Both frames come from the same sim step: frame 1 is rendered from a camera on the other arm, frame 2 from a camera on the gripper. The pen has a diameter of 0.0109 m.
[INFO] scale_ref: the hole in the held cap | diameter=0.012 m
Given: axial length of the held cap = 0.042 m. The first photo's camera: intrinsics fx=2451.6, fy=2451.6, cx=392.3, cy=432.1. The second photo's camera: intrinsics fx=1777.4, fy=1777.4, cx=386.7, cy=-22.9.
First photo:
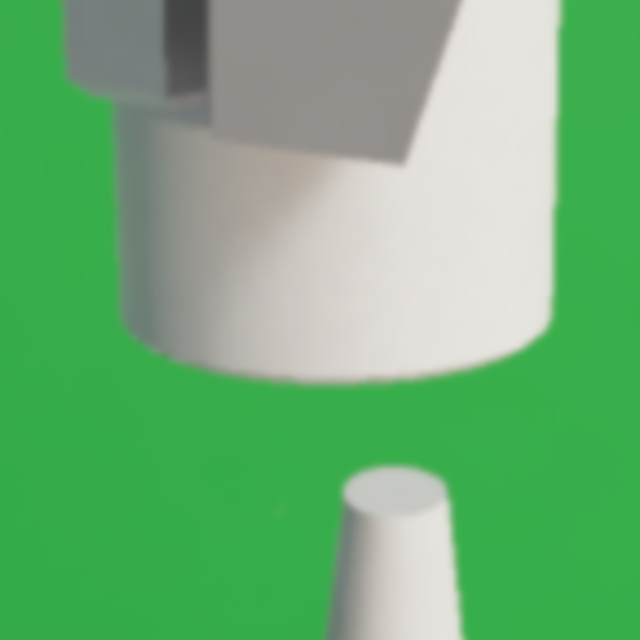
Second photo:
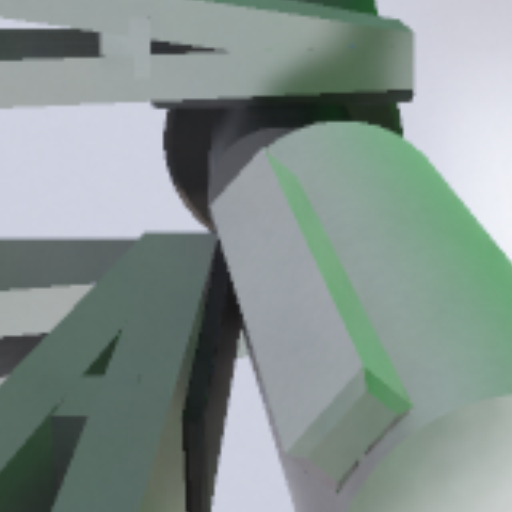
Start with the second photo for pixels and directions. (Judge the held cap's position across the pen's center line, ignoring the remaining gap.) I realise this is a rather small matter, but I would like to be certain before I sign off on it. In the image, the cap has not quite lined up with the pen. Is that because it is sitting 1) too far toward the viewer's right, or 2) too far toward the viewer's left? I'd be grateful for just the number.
1
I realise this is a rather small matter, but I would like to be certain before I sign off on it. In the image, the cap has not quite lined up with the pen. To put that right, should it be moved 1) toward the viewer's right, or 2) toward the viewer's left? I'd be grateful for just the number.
2
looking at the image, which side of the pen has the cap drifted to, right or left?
right
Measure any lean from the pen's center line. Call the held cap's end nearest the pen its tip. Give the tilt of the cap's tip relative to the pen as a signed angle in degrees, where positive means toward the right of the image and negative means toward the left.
-7.8°
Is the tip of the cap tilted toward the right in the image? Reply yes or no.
no
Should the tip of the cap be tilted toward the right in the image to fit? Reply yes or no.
yes
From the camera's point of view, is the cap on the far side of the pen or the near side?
The near side
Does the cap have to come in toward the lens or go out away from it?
out
